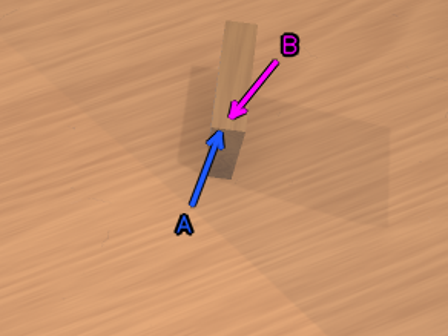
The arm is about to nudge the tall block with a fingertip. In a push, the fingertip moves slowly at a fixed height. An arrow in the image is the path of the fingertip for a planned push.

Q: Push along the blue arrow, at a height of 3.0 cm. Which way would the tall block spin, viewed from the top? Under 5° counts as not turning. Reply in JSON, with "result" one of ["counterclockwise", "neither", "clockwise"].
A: {"result": "neither"}
